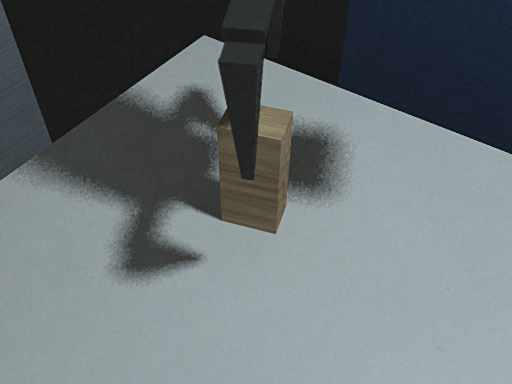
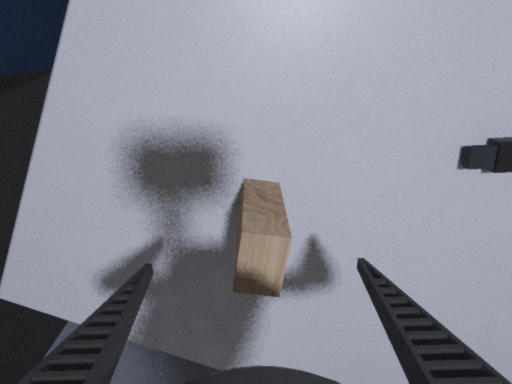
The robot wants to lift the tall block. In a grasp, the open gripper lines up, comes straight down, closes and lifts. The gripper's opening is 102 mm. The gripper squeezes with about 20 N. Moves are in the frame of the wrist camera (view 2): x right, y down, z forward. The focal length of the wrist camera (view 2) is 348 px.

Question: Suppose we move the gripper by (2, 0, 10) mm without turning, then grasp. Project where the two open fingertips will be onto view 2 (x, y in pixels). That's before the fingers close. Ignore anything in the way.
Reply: (163, 264) and (356, 259)

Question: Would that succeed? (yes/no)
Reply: yes
